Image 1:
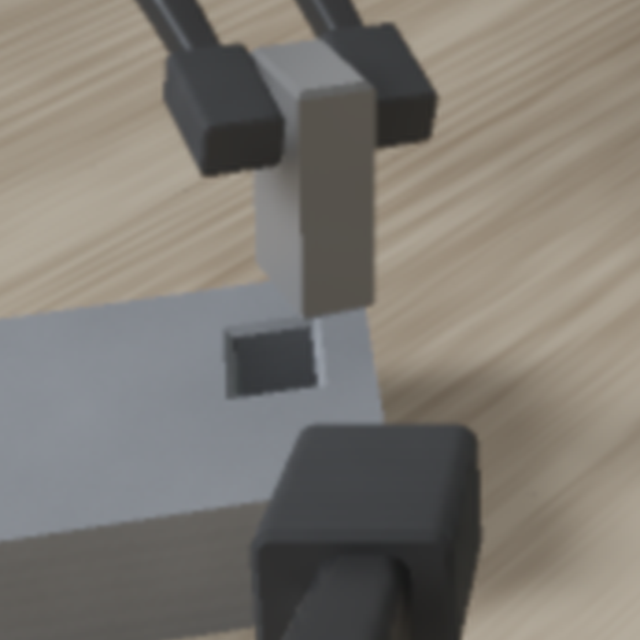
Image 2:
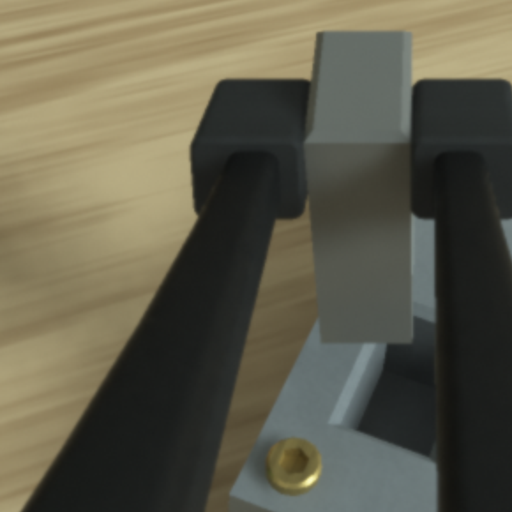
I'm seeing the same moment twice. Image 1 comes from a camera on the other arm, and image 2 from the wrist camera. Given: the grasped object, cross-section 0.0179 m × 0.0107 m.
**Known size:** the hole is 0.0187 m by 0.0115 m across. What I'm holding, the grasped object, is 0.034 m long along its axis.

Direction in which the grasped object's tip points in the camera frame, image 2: [0.00, 0.79, 0.61]
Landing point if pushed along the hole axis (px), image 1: (325, 355)
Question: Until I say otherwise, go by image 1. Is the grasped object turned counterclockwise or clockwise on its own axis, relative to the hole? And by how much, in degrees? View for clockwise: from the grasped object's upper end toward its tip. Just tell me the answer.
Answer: Counterclockwise, 18 degrees
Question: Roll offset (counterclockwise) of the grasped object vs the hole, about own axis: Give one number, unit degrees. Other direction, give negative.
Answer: +18
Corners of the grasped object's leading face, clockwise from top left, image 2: (337, 238), (406, 238), (404, 341), (329, 341)
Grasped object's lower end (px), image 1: (315, 289)
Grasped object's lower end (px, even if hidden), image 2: (369, 288)
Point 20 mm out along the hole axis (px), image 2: (428, 273)
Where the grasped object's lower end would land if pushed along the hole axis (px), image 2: (363, 340)
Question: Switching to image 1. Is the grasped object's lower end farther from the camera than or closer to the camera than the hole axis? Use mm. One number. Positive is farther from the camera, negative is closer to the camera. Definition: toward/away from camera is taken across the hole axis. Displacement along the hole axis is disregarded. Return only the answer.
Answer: -2
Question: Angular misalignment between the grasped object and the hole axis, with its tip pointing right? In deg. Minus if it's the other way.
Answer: -7
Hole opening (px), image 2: (410, 373)
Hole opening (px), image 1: (273, 355)
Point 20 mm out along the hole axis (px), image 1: (252, 230)
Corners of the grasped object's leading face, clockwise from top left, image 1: (264, 270), (323, 259), (366, 308), (306, 320)
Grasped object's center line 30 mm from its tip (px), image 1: (311, 89)
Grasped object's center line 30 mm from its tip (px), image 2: (361, 104)
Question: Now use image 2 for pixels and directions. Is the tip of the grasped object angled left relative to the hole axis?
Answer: No
